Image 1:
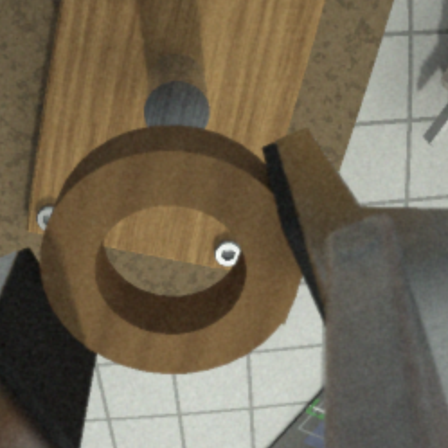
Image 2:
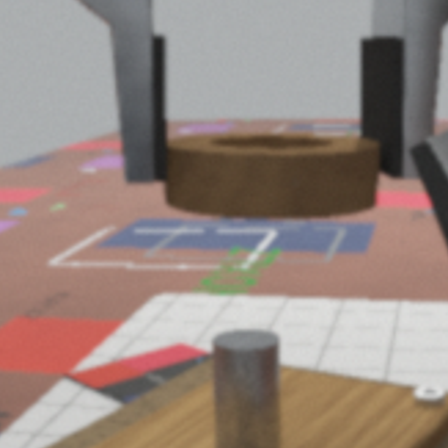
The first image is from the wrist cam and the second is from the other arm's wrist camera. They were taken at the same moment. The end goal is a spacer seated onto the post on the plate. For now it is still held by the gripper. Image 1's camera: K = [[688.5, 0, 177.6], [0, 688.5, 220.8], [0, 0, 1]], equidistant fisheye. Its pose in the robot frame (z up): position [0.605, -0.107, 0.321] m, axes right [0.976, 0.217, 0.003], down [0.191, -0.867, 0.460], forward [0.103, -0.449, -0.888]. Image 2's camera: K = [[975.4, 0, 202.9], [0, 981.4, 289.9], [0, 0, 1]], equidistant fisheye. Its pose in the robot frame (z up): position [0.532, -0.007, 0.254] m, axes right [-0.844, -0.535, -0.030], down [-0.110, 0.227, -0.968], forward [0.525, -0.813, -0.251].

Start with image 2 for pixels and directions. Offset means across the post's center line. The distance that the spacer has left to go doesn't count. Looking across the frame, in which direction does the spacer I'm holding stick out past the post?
To the right.
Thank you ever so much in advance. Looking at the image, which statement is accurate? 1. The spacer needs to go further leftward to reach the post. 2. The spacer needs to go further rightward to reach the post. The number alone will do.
1
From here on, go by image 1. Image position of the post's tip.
(176, 112)
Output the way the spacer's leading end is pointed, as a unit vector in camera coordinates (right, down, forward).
[0.02, -0.47, 0.88]
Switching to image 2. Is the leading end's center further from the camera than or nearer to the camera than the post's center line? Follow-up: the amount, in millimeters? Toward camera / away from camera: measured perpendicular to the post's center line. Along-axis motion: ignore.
Further, 12.9 mm
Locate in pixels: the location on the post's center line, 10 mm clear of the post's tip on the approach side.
(245, 282)
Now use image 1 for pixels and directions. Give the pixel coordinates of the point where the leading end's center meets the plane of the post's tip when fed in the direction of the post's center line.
(172, 182)
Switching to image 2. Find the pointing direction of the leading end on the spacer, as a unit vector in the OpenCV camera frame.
[0.01, 0.97, 0.25]
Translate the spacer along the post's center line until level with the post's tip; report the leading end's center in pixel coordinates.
(272, 317)
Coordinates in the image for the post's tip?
(246, 338)
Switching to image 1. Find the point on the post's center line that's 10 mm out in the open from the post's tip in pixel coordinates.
(176, 131)
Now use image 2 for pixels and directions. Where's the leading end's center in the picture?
(271, 200)
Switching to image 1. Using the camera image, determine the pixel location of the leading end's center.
(172, 238)
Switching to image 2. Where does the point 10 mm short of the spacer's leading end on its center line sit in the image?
(271, 145)
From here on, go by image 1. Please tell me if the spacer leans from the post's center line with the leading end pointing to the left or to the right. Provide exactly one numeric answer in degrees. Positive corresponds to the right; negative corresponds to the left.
1
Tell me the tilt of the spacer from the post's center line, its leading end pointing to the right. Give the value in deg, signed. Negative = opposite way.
1
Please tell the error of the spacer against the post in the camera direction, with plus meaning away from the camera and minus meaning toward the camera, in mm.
+13.8 mm
